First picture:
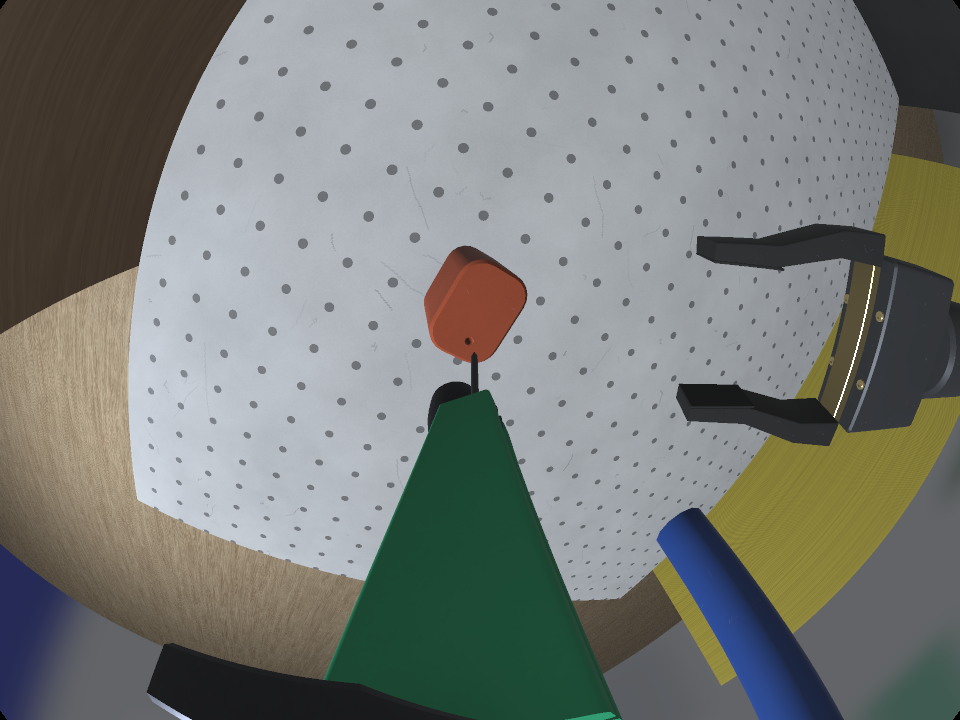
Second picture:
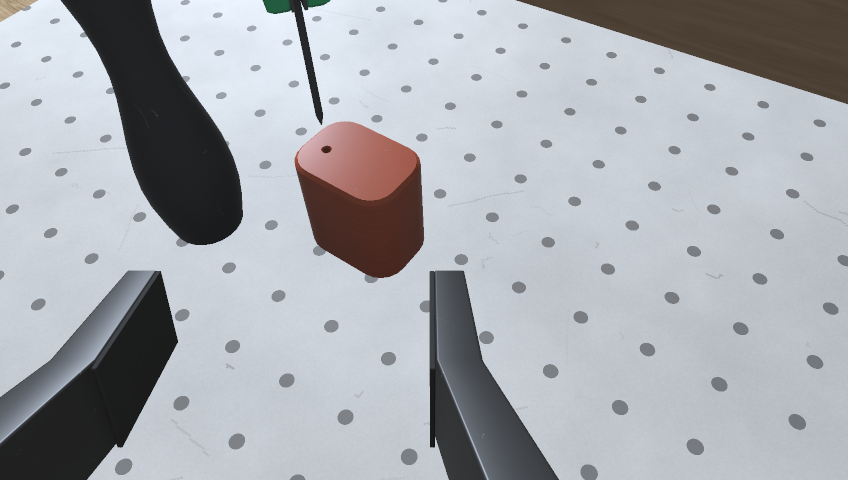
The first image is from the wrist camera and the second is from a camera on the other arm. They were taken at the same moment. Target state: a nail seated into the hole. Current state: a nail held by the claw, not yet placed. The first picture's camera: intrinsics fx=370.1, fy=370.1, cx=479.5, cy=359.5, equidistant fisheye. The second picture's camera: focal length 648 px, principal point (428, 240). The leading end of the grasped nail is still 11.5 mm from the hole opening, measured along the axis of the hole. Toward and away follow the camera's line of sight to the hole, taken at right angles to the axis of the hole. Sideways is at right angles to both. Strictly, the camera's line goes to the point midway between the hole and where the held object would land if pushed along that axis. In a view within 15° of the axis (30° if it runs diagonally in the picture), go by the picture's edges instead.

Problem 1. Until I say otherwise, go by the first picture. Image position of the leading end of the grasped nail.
(474, 352)
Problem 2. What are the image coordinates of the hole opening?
(469, 341)
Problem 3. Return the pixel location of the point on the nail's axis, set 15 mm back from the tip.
(474, 371)
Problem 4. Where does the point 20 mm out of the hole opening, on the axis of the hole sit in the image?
(478, 361)
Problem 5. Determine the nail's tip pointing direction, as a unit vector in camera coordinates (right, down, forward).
[-0.02, -0.48, 0.88]
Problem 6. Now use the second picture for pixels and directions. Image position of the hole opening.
(326, 149)
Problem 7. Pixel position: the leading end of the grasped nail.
(321, 124)
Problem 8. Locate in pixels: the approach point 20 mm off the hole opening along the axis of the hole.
(317, 105)
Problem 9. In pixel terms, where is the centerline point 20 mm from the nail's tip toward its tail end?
(310, 70)
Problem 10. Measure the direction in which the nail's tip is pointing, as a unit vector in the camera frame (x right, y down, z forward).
[0.07, 0.74, 0.67]
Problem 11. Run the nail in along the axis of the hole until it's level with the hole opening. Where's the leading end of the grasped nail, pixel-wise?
(326, 149)
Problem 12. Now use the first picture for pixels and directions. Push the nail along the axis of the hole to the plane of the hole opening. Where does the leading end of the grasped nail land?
(469, 341)
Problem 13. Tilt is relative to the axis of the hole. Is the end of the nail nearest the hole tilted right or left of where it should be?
right
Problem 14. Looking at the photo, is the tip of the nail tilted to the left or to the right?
To the right.
